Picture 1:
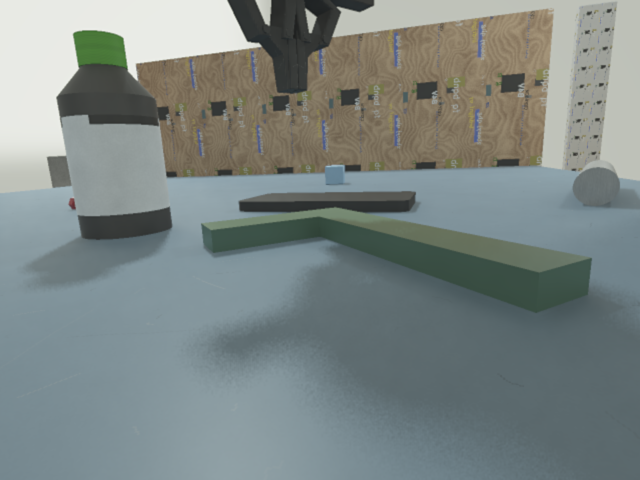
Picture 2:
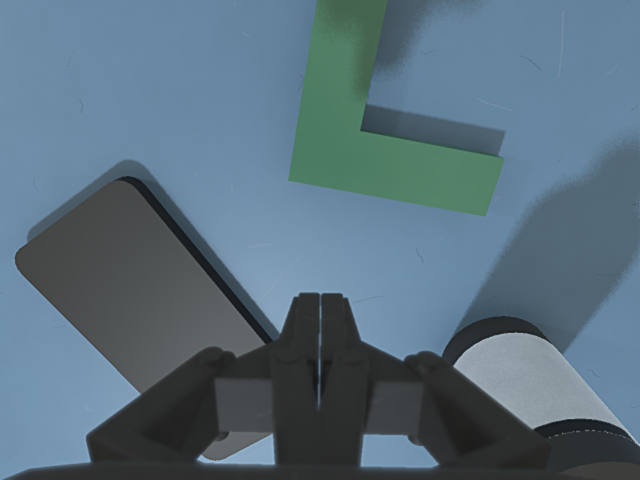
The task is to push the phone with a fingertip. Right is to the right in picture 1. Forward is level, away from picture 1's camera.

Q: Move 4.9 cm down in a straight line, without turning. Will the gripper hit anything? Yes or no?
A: No
